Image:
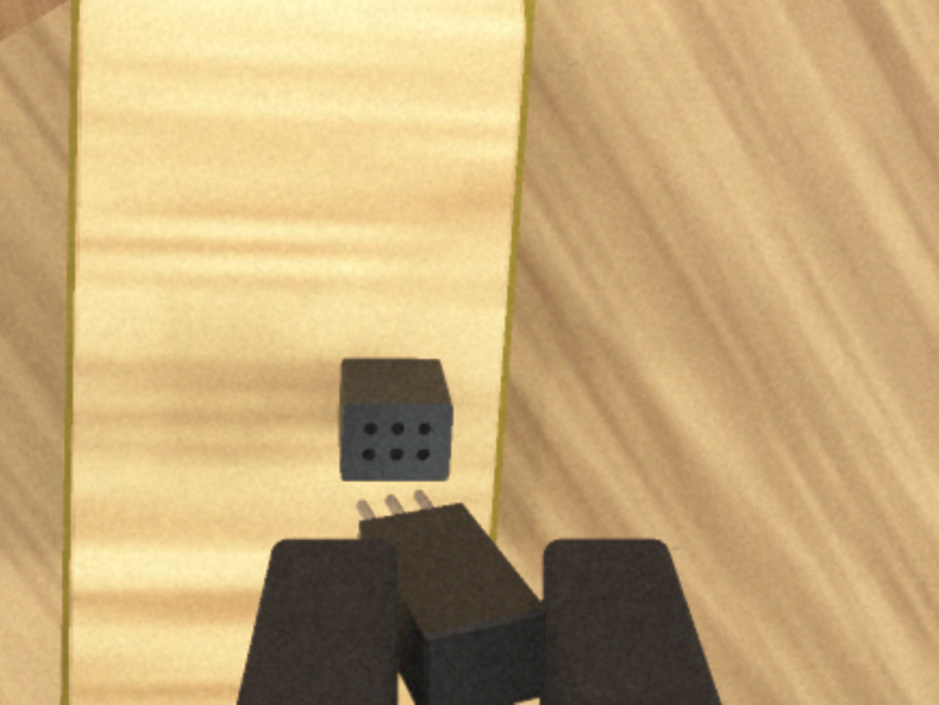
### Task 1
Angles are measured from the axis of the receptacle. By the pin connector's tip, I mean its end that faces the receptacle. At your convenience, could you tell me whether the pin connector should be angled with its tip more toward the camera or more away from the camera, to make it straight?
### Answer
Toward
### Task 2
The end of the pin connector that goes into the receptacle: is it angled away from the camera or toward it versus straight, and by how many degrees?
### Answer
Away from the camera, 4.4°
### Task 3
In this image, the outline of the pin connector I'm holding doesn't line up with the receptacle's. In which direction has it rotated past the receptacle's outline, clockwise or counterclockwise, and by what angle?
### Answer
Counterclockwise, 3.6°.
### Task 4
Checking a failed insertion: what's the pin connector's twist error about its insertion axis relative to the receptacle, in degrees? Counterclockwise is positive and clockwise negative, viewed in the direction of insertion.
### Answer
3.6°
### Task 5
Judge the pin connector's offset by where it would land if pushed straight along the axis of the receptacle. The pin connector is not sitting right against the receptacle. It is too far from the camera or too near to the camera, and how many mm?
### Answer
Too far from the camera, by 1.9 mm.
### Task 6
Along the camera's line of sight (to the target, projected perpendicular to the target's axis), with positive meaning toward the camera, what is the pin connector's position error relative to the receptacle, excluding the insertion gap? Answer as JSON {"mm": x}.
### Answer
{"mm": -1.9}
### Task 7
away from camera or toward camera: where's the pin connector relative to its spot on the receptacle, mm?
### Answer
away from camera, 1.9 mm
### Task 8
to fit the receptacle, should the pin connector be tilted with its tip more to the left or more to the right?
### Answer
right
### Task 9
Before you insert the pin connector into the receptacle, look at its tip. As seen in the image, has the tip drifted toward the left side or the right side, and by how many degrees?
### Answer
The left side, 13.0 degrees
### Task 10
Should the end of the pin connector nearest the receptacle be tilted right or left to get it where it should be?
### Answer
right
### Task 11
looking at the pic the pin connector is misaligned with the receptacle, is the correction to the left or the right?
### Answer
to the right
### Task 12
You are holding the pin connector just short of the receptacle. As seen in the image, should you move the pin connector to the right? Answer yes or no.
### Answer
Yes
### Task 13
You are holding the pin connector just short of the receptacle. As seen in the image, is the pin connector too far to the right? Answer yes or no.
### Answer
No
